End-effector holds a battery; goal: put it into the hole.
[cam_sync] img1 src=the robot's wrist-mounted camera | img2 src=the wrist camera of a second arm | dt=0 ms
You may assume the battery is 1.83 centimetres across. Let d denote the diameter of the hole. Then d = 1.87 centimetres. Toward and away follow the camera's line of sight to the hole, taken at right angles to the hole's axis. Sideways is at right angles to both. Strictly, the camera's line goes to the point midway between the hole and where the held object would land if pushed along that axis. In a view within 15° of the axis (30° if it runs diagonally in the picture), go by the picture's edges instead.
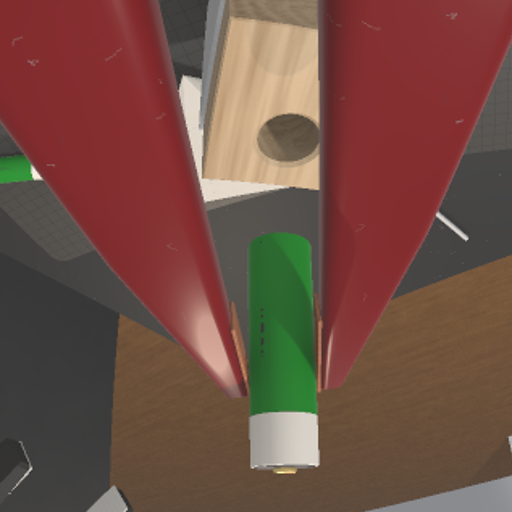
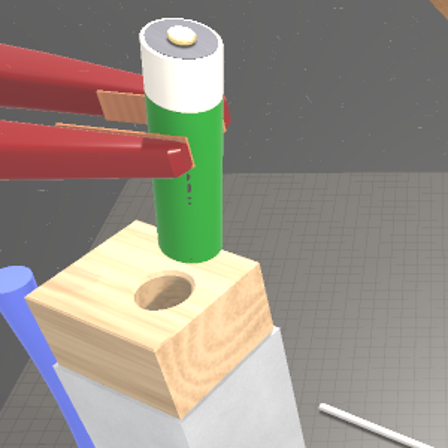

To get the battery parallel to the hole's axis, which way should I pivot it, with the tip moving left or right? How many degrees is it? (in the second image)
right, 9 deg
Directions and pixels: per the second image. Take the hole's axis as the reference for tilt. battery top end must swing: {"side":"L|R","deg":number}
{"side":"L","deg":9}
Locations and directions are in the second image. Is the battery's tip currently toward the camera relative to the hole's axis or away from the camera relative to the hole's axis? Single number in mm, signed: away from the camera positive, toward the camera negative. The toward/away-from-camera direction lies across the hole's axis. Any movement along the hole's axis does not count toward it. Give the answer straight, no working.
-17
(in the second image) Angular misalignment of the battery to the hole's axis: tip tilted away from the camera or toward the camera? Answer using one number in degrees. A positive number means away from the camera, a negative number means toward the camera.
+12
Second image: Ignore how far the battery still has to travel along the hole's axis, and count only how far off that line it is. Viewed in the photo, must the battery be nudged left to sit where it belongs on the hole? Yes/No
Yes
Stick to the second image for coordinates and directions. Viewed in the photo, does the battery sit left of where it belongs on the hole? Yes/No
No
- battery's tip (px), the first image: (279, 246)
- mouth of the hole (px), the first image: (289, 141)
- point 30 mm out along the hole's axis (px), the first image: (299, 205)
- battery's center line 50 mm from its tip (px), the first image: (283, 412)
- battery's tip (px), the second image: (190, 242)
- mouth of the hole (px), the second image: (162, 289)
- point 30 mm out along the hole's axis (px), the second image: (135, 212)
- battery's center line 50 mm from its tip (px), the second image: (184, 95)
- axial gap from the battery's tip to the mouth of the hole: 26 mm
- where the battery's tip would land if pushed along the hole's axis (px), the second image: (210, 308)
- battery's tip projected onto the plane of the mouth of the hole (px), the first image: (273, 190)
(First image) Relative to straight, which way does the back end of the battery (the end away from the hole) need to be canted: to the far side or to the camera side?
Camera side
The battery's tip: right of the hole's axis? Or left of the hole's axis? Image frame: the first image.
left
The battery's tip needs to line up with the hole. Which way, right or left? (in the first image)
right
